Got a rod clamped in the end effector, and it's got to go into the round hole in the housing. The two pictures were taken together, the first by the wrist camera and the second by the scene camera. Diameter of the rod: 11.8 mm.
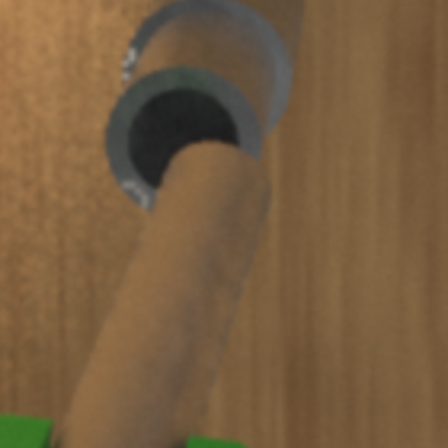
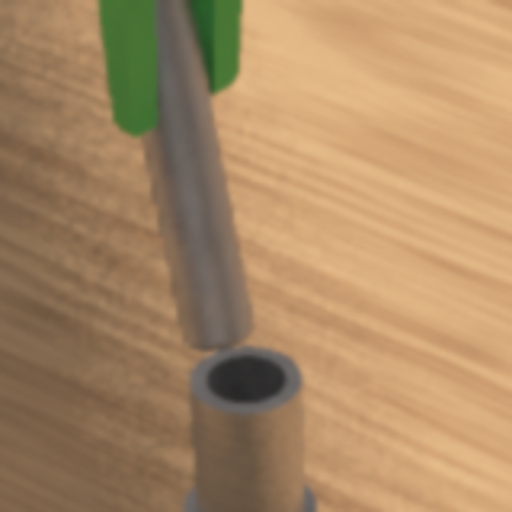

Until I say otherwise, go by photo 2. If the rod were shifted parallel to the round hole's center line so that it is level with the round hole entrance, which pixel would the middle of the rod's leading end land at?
x=222, y=394
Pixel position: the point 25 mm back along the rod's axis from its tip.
x=189, y=188
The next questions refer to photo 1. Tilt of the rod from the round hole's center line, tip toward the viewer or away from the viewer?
Toward
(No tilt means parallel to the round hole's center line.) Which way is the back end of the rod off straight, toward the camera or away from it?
Away from the camera, by 20.7°.
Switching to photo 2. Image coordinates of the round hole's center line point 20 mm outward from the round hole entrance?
x=243, y=276
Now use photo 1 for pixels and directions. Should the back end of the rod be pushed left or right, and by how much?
Right, 2.2°
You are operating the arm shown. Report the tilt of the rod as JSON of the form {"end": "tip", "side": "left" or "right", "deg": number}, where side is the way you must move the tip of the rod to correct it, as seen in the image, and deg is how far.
{"end": "tip", "side": "left", "deg": 2.2}
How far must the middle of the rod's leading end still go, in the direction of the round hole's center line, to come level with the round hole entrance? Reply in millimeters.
10.3 mm
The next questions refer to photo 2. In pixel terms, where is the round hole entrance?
x=246, y=379
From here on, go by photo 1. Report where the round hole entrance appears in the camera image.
x=183, y=142
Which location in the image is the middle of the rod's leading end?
x=221, y=178
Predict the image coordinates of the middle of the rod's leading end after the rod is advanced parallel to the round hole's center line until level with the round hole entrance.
x=230, y=147
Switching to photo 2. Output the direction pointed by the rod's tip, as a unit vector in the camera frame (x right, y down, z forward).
[0.17, 0.89, 0.42]
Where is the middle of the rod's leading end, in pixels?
x=220, y=341
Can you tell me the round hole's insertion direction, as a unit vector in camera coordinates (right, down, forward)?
[0.00, 0.73, 0.69]
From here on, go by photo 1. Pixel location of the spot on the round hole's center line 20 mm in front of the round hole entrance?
x=160, y=205
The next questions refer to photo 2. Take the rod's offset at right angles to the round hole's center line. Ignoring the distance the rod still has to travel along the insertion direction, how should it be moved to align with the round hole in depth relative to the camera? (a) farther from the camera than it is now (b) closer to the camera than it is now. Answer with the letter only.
a
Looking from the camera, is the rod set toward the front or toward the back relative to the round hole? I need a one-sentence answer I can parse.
It is set toward the front.
